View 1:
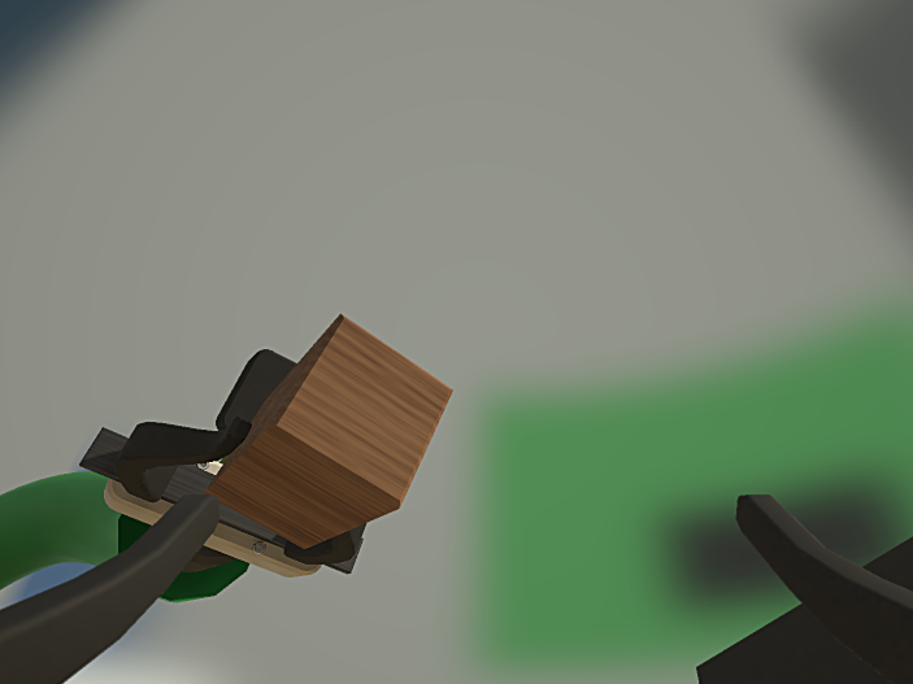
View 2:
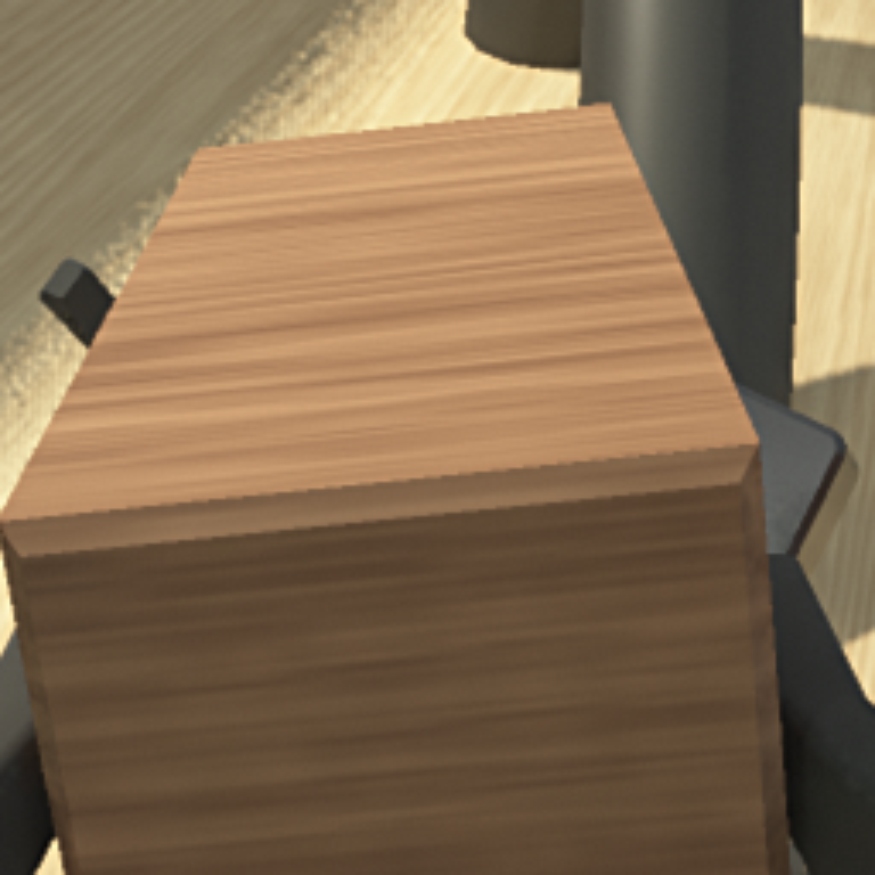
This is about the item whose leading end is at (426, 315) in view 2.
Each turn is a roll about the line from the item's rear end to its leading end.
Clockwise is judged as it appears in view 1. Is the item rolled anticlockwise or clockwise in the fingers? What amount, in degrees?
7 degrees clockwise

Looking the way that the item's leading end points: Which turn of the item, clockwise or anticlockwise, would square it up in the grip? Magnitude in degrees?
7 degrees clockwise

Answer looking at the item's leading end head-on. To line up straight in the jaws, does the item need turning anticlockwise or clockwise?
anticlockwise
